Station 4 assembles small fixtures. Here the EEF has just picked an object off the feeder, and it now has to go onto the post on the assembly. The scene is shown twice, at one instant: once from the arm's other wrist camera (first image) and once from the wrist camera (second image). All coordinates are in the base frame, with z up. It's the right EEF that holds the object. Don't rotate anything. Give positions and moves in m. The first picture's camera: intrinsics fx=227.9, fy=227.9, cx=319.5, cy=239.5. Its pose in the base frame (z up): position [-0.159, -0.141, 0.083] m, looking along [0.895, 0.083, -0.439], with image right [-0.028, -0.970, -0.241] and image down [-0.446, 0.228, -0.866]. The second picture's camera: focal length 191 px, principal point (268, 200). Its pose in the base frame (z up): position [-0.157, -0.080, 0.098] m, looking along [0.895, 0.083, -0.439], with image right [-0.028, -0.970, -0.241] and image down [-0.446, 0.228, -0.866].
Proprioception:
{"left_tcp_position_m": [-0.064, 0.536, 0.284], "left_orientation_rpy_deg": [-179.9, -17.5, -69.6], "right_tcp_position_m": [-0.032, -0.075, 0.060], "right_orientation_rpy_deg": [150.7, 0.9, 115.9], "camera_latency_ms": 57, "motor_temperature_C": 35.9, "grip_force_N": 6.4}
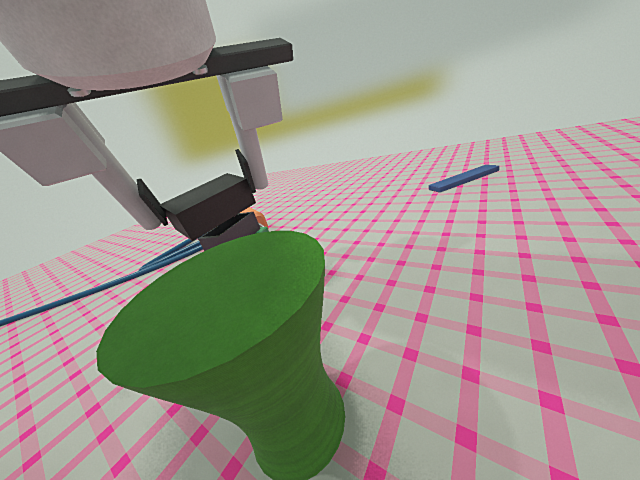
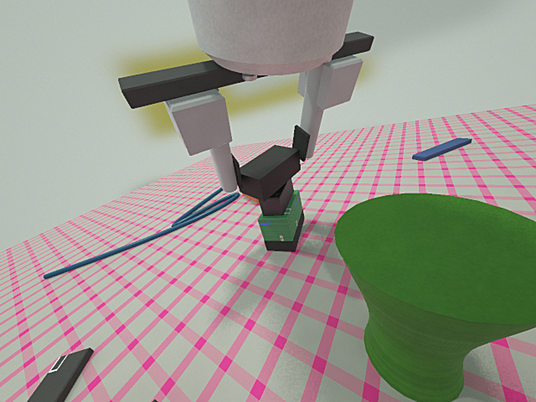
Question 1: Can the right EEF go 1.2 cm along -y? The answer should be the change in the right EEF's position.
[0.000, -0.012, 0.000]
